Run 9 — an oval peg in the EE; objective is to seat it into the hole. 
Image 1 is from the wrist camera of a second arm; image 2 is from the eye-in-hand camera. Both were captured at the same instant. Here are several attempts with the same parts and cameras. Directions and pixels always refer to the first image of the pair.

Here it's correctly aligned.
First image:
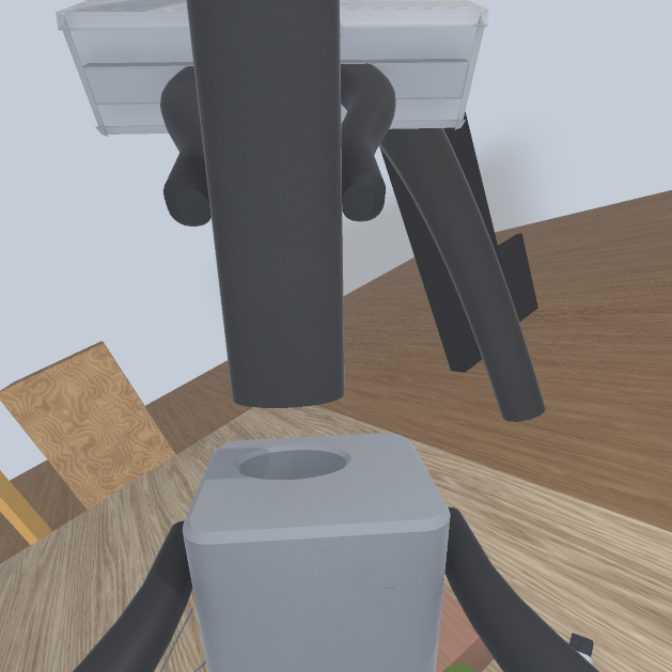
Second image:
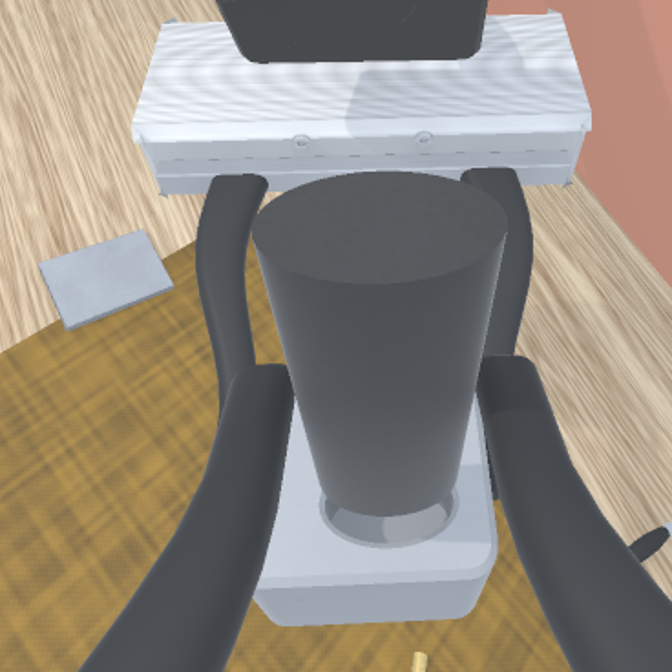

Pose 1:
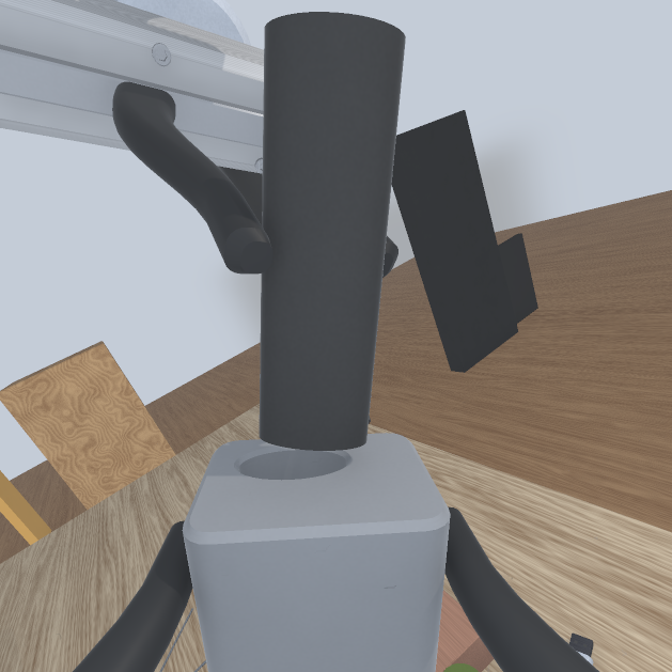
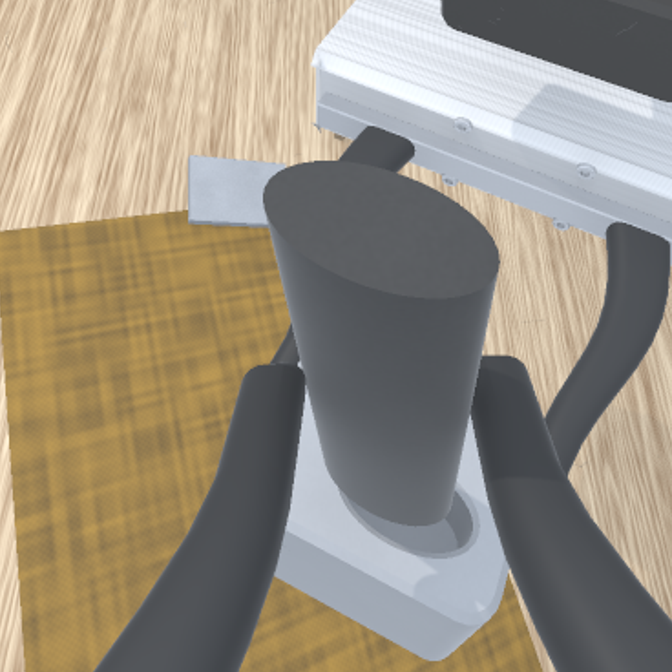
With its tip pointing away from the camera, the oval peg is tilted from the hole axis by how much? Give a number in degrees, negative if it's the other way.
-3
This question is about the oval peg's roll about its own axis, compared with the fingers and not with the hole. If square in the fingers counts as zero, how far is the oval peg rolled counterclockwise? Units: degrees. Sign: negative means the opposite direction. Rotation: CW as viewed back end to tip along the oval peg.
-28
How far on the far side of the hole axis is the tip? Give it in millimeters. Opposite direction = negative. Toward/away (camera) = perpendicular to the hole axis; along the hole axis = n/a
0
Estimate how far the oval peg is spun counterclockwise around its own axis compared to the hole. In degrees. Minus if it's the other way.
-3
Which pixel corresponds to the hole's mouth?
(292, 460)
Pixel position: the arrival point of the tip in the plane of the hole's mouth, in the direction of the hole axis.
(314, 460)
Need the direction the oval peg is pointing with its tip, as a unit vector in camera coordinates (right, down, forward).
[-0.06, 0.96, 0.28]

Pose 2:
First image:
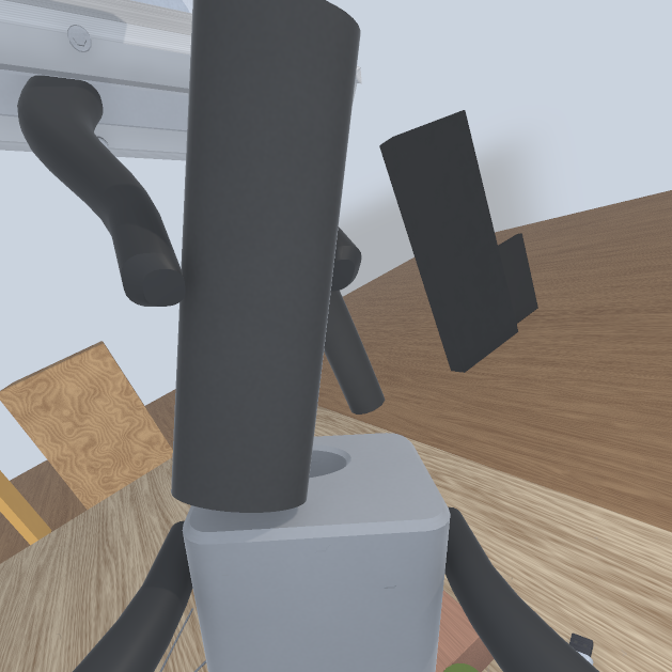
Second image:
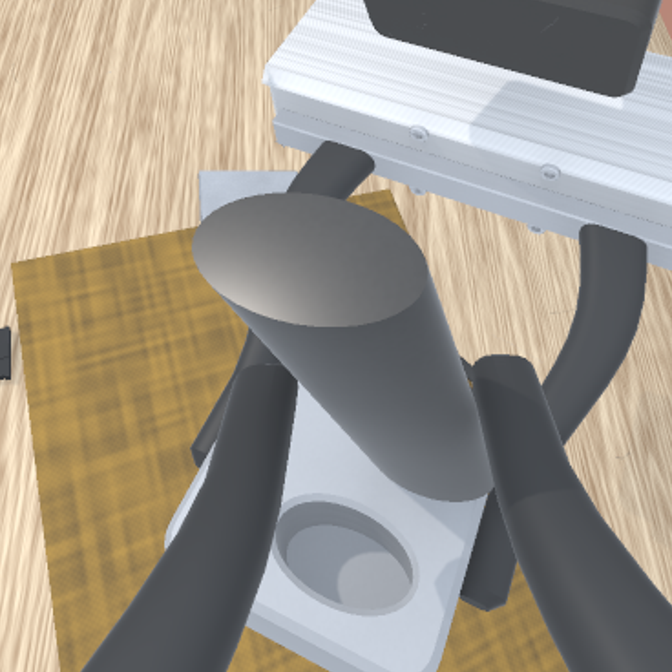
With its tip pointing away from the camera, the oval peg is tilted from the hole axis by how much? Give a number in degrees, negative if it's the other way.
-7
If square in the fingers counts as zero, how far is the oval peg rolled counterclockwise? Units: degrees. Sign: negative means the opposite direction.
-22
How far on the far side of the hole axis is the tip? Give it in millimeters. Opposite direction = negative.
-17
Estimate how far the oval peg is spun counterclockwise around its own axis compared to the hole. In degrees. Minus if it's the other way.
2
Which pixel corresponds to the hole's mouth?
(292, 460)
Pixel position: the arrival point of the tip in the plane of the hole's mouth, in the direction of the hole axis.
(243, 514)
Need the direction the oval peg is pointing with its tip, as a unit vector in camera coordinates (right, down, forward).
[-0.11, 0.98, 0.19]

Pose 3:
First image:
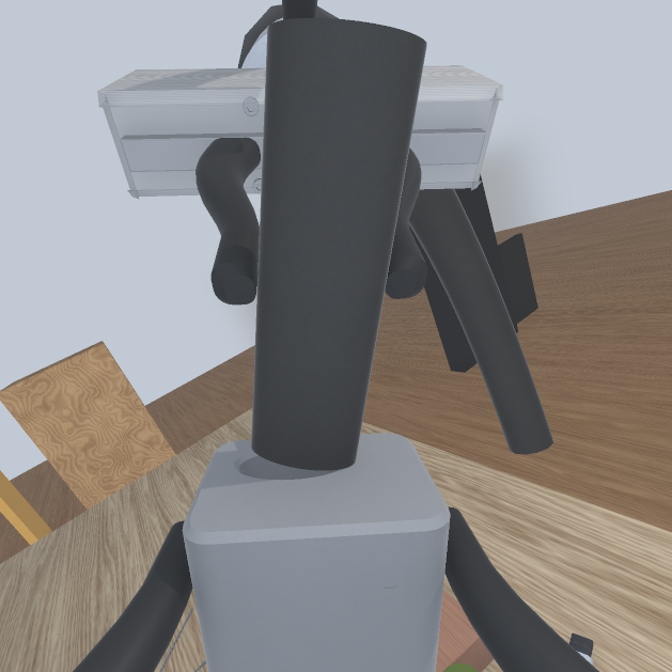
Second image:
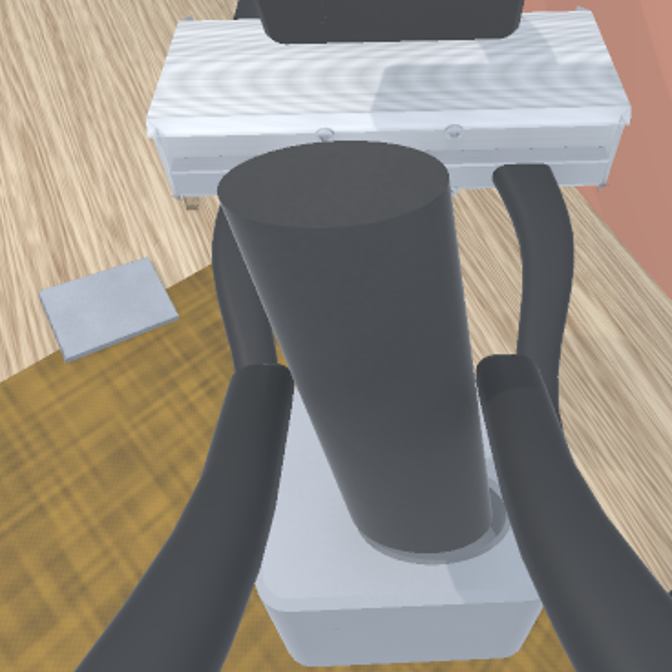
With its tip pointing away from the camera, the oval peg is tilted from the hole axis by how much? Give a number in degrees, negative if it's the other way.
6
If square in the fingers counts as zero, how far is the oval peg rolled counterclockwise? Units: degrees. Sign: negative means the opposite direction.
-10
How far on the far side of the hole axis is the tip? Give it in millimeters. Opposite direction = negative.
0
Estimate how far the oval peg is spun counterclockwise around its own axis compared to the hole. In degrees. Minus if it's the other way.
-9
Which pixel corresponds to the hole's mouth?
(292, 460)
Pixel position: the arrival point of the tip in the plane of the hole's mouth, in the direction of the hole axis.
(303, 459)
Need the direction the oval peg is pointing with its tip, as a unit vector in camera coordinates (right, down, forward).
[-0.11, 0.90, 0.41]

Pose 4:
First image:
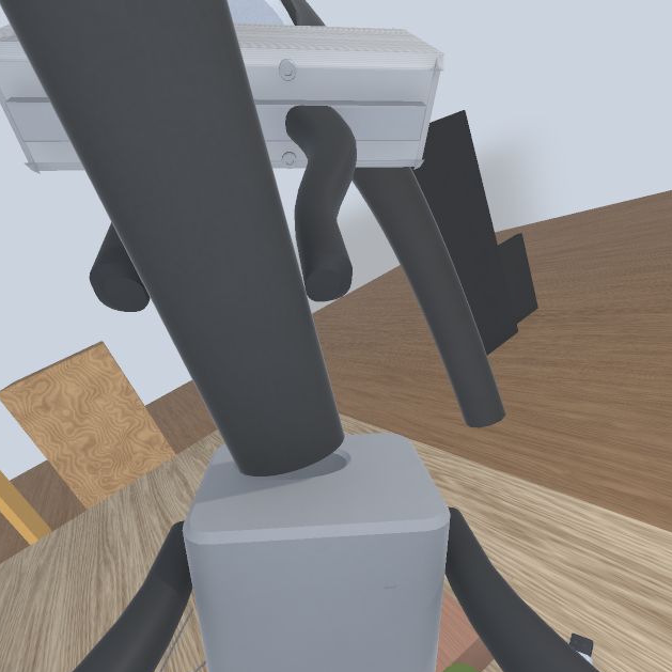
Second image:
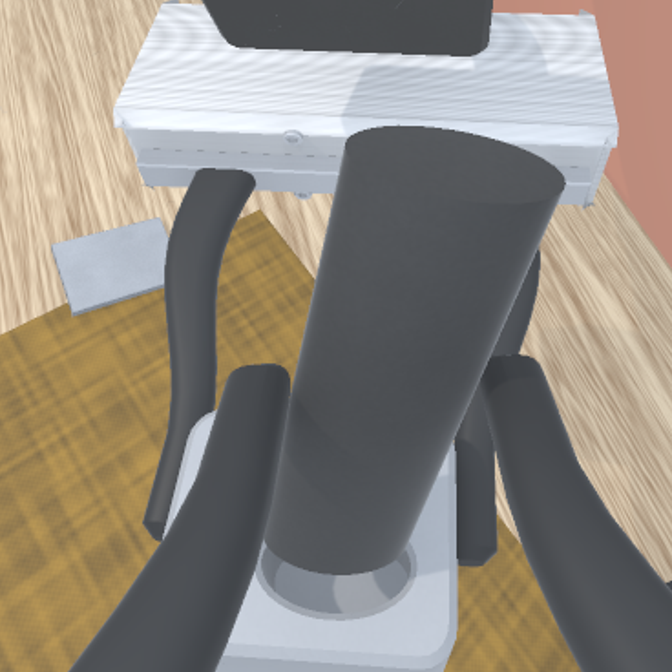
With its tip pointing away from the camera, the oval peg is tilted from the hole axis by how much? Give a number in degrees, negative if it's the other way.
14
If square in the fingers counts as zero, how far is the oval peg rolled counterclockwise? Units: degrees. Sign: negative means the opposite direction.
2
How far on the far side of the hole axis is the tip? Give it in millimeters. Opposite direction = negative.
-3
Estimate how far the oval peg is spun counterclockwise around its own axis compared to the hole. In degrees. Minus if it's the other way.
5
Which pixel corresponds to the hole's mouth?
(292, 460)
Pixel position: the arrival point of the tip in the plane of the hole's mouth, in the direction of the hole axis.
(292, 468)
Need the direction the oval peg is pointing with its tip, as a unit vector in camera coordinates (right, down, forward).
[0.22, 0.80, 0.56]
